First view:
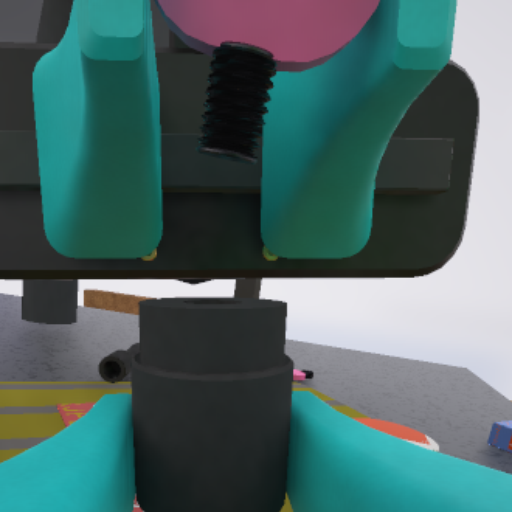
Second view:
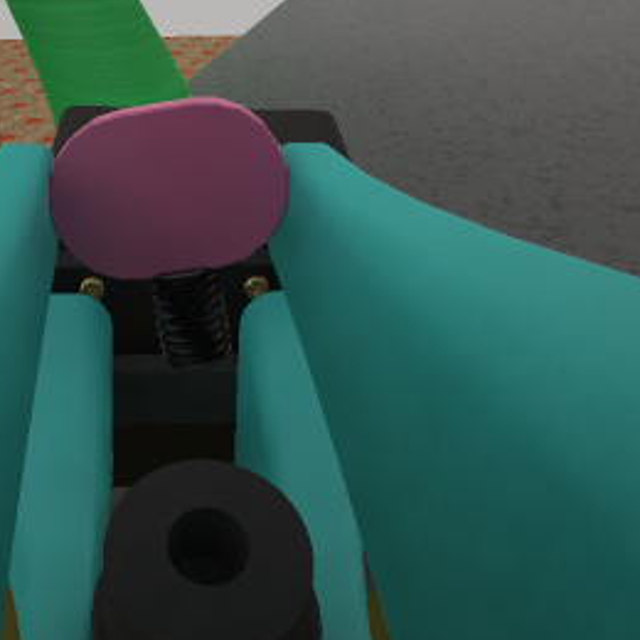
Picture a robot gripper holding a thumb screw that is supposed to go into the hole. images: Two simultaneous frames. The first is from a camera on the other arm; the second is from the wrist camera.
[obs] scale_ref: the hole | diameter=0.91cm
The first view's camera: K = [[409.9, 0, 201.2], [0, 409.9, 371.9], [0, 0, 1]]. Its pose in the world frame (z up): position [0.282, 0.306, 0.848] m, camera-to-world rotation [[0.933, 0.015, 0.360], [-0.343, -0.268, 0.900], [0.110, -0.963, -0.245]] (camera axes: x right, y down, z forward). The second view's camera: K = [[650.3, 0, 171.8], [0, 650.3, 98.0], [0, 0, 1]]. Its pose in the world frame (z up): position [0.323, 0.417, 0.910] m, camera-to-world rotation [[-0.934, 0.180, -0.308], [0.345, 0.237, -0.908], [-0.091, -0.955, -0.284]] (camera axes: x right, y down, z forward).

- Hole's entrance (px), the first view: [212, 301]
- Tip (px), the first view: [226, 158]
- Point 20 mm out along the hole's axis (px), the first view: [214, 159]
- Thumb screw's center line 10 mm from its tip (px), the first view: [244, 61]
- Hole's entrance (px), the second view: [208, 544]
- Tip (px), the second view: [197, 354]
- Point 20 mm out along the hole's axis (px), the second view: [213, 391]
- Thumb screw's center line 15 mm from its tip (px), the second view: [175, 225]
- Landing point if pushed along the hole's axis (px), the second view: [194, 484]
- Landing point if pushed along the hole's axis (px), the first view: [223, 306]
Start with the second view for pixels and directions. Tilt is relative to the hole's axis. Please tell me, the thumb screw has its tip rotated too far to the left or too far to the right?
Too far to the right.
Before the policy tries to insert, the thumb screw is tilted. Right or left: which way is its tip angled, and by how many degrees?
Right, 11 degrees
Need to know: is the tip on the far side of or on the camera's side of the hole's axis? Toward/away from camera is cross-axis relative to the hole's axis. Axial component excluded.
Far side
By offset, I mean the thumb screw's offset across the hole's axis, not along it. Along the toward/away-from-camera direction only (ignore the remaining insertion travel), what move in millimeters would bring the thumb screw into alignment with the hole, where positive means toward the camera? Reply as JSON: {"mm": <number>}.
{"mm": 7.5}
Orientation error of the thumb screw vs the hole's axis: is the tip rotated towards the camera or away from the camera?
Towards
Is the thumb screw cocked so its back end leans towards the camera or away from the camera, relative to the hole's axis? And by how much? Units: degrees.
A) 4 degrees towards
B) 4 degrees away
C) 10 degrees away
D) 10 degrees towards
C
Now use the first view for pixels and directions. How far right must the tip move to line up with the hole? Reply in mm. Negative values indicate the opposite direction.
-1.6
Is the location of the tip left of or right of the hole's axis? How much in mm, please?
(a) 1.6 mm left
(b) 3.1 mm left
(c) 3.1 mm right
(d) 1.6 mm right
d
